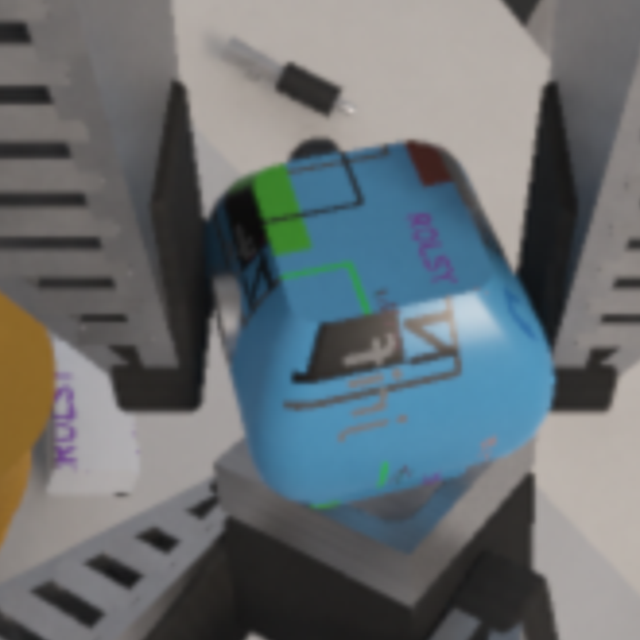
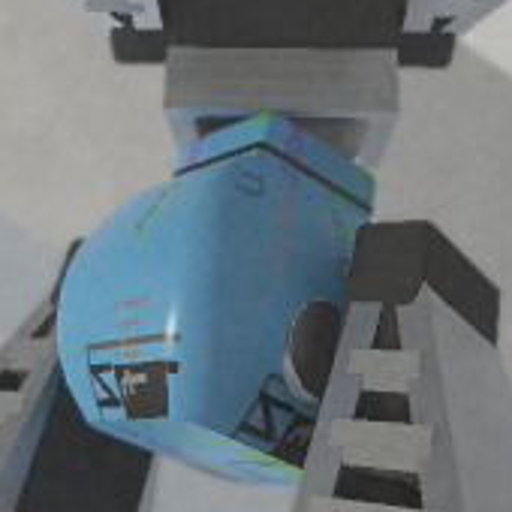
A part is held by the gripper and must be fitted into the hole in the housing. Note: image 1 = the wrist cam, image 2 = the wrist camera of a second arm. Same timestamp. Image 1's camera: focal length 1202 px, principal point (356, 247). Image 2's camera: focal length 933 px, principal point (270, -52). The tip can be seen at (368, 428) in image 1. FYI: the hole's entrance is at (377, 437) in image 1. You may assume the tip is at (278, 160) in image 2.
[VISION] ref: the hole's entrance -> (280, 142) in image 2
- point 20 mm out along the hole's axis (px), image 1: (367, 285)
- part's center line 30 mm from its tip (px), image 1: (369, 237)
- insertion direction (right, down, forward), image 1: [0.06, 0.86, 0.51]
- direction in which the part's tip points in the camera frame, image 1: [0.00, 0.68, 0.73]
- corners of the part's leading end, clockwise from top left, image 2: (184, 143), (271, 110), (376, 177), (285, 202)
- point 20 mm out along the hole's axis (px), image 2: (278, 320)
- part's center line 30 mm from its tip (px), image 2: (212, 435)
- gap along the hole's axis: 3 mm
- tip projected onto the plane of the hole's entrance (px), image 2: (279, 138)
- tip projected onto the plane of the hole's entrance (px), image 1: (369, 447)
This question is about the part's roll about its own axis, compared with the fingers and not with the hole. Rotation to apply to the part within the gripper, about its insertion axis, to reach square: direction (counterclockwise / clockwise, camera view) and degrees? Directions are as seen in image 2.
clockwise, 15°
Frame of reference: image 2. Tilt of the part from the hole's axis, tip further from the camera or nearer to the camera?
further
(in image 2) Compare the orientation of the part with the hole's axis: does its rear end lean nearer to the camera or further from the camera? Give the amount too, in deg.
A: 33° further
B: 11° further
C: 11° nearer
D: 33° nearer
C
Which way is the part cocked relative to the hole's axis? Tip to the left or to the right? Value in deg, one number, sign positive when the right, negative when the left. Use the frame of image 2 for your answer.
12
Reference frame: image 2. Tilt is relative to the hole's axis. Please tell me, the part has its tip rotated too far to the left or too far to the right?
Too far to the right.
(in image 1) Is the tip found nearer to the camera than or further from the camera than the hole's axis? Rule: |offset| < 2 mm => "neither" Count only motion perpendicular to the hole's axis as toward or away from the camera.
neither
